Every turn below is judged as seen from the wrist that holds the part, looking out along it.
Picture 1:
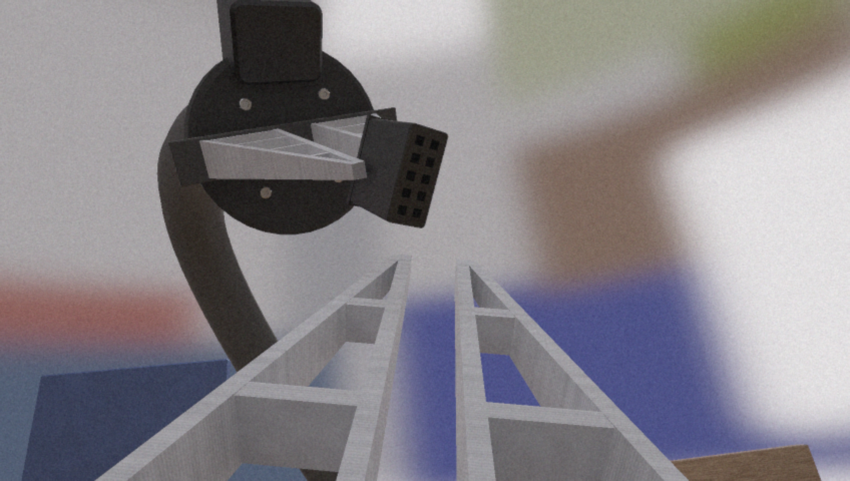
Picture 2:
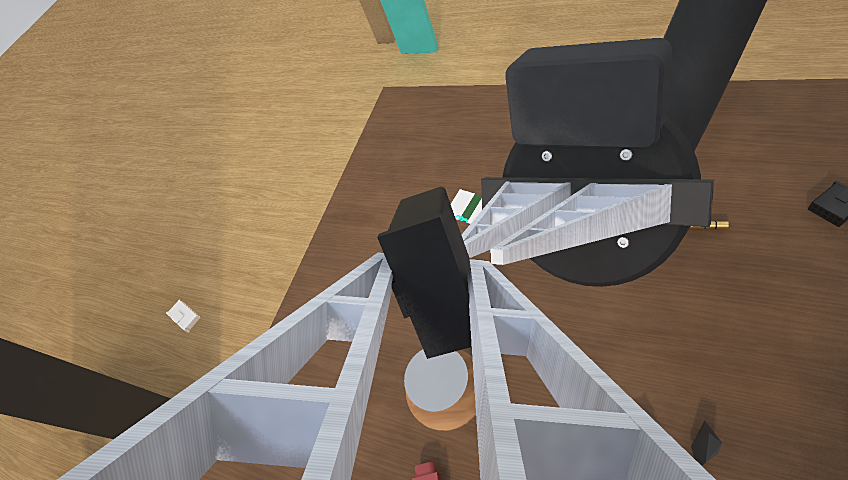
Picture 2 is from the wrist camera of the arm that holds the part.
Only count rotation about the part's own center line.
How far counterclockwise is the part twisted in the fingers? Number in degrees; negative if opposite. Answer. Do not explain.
24
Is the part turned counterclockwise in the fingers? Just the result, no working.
Yes
